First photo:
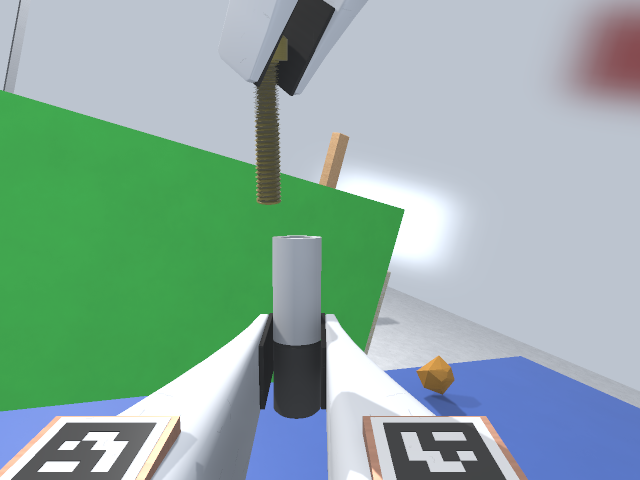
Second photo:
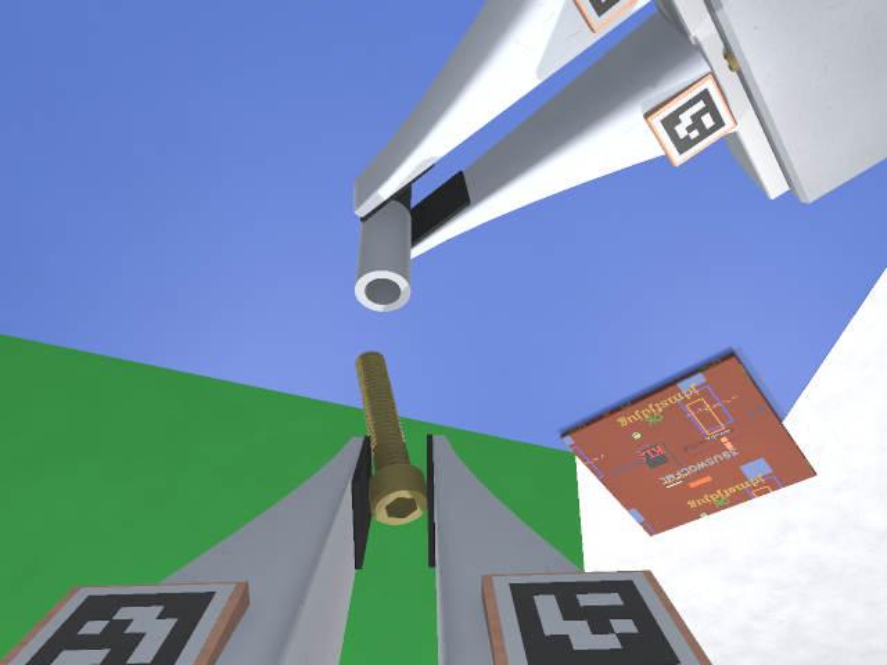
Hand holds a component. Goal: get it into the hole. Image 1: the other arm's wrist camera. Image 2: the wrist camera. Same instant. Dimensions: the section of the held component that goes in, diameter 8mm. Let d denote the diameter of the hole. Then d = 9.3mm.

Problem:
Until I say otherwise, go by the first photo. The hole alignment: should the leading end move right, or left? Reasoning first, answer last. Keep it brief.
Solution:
Leading end at (268, 201), hole at (296, 237)
Gap along the axis ≈ 10.3 mm
Pushed straight in, it lands at (269, 234)
Its miss has a component of 27.7 px left
Scale that way ≈ 3.28 px/mm
Offset = 27.7 / 3.28 = 8.4 mm
Final answer: Right

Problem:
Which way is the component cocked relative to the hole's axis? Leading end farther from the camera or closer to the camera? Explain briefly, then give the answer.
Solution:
If it were straight, the component would be seen about 91° from end-on
It's seen about 76° from end-on
Its back end leans 91 - 76 = 15° closer to the camera, so its leading end points farther from the camera
Final answer: Farther

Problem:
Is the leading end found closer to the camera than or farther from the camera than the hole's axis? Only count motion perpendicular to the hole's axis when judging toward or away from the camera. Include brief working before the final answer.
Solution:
The first photo: leading end at (268, 201), hole at (296, 237)
The second photo: leading end at (370, 362), hole at (382, 291)
Let g be the gap along the axis, d the offset away from the first photo's camera, and s the offset to the right in the first photo
s ≈ -8.4 mm
In the first photo it looks 11.2 mm out along the axis: 1.0 g + 0.07 d = 11.2
In the second photo it looks -2.4 mm across the axis (right is positive): -0.65 d - 0.76 s = -2.4
Solving: g = 10.3 mm, d = 13.5 mm
Final answer: Farther
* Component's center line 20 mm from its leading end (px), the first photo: (267, 137)
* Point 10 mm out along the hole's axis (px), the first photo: (296, 202)
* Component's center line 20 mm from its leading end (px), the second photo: (381, 414)
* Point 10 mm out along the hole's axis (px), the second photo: (381, 319)
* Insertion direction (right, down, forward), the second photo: [-0.03, -0.74, 0.67]
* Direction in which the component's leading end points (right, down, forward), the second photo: [-0.22, -0.60, 0.77]
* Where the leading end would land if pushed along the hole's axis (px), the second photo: (372, 333)

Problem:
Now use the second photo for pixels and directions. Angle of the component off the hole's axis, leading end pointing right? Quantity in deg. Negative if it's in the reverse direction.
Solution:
-10
